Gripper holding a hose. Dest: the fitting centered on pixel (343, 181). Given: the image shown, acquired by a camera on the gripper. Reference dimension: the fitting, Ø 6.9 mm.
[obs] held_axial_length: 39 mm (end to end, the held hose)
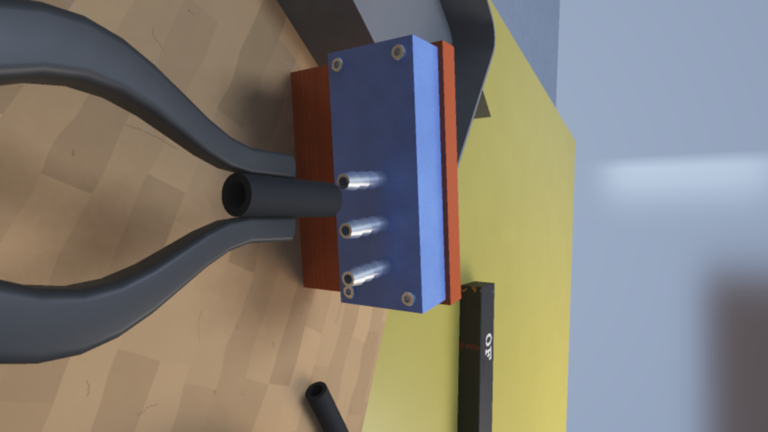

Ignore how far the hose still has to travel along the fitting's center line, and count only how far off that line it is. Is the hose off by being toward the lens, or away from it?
Away from the lens, 2.8 mm.
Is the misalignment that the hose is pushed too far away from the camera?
Yes
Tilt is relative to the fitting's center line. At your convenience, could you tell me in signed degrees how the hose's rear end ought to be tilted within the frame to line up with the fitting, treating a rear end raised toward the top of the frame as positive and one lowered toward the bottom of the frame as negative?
-5.9°
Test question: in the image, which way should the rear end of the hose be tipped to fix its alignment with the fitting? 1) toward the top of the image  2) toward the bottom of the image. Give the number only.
2
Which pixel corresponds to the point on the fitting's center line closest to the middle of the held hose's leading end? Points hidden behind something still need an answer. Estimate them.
(334, 182)
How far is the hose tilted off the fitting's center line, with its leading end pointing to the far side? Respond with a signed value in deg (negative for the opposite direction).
+0.7
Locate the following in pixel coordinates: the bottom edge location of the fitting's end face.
(343, 189)
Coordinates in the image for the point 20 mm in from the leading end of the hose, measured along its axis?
(287, 197)
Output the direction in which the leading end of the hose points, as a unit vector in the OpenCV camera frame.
[0.52, 0.01, 0.85]
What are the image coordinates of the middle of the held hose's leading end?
(329, 200)
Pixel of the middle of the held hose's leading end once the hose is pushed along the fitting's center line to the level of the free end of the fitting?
(338, 199)
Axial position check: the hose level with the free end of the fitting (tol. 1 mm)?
No
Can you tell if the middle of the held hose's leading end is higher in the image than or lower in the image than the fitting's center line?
Lower
